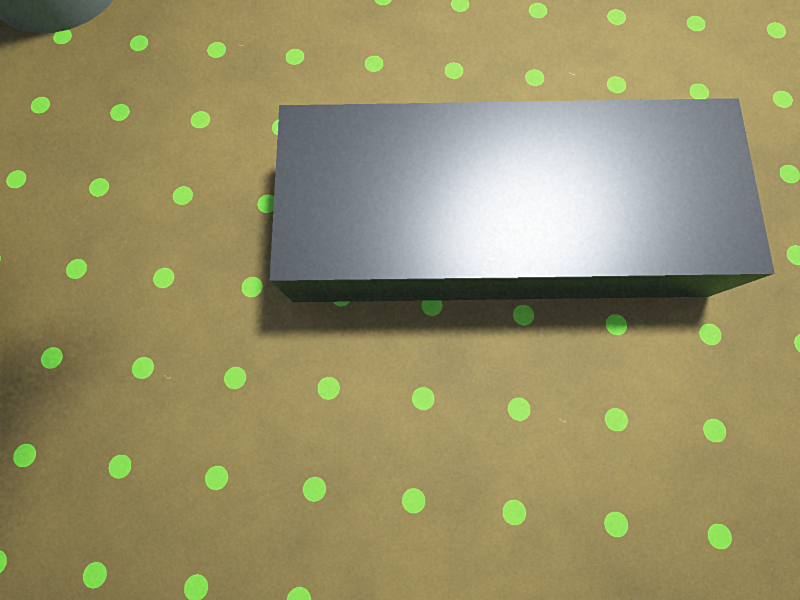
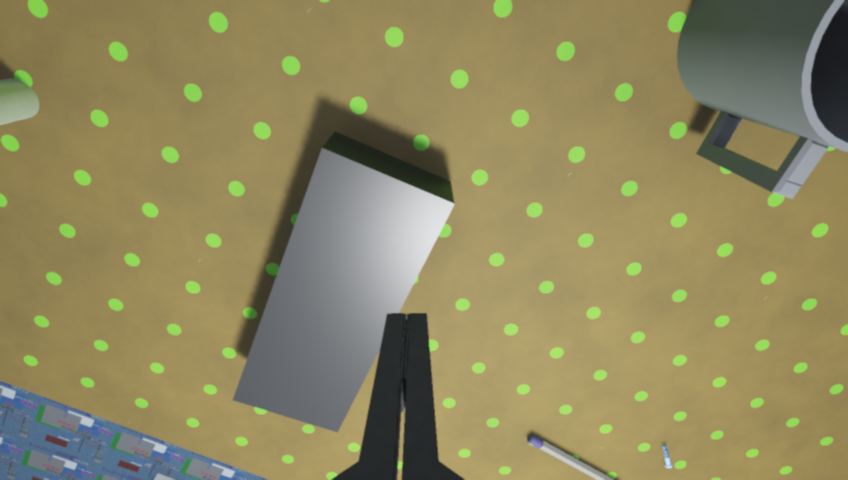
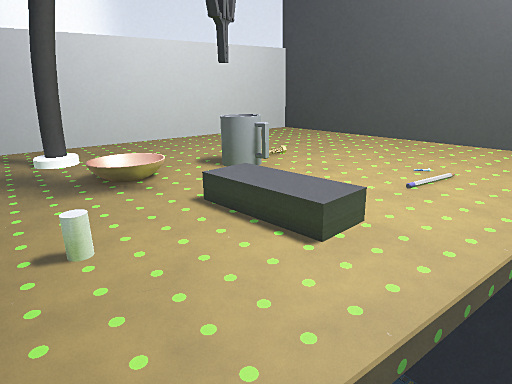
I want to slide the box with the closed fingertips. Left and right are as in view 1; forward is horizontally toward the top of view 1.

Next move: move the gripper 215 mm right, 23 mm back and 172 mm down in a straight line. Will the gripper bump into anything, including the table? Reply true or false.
true
